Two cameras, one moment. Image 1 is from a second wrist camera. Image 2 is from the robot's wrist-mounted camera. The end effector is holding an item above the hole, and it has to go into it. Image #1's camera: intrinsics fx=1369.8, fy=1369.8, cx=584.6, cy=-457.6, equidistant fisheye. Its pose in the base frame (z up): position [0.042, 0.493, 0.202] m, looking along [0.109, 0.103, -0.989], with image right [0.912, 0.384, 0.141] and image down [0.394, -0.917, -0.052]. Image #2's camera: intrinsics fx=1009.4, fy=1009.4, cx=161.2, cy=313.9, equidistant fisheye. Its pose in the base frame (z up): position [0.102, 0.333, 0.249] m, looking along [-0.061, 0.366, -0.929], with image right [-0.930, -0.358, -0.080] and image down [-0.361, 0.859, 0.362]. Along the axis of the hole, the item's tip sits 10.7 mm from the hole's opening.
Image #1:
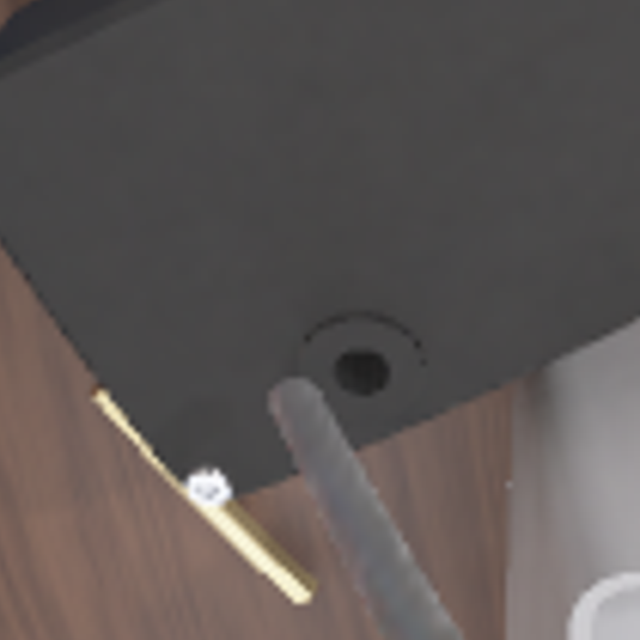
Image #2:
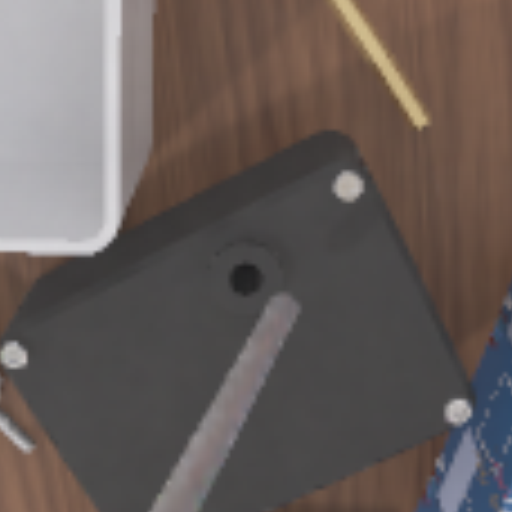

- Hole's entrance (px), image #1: [362, 372]
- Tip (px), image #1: [295, 399]
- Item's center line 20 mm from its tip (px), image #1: [333, 475]
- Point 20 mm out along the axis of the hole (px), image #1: [361, 456]
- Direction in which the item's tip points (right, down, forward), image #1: [-0.39, 0.14, 0.91]
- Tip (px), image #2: [283, 307]
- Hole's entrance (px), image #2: [245, 279]
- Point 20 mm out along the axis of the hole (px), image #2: [245, 312]
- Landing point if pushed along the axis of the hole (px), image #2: [282, 290]
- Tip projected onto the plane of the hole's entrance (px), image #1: [299, 357]
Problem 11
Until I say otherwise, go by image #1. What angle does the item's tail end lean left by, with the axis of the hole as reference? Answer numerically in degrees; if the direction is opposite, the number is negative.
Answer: -14.3
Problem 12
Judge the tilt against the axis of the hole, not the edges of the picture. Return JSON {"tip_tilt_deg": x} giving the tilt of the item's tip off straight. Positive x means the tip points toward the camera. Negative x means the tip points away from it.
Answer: {"tip_tilt_deg": -7.3}
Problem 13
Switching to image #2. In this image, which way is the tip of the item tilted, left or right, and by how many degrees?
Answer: Right, 15.2 degrees
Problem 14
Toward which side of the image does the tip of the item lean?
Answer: Right
